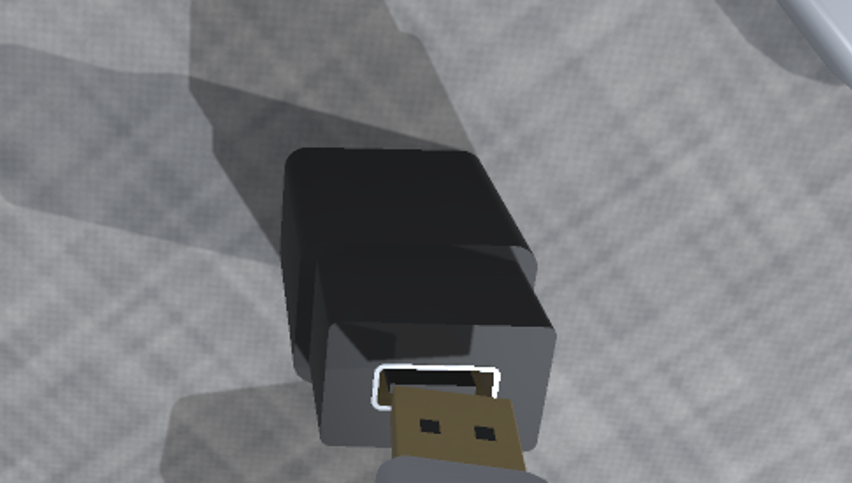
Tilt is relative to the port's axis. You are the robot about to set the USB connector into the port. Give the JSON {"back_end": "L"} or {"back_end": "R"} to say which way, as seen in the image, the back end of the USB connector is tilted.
{"back_end": "L"}
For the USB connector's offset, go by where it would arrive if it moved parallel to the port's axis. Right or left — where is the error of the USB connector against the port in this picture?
Right
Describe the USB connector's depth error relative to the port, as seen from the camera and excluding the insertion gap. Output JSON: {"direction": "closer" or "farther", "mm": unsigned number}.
{"direction": "closer", "mm": 2}
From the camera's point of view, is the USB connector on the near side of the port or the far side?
The near side.
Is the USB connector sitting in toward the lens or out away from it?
in
